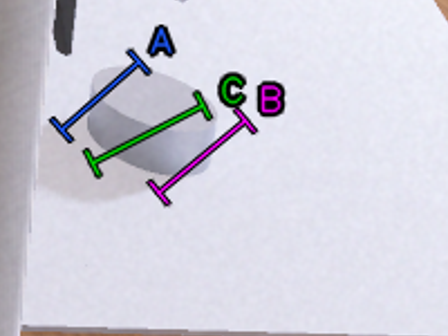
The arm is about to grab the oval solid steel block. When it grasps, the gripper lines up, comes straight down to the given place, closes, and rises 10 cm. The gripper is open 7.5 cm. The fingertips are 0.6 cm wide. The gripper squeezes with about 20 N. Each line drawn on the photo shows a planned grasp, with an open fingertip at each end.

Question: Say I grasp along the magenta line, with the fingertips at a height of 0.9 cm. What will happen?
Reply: A finger catches its edge, and pushes it aside.
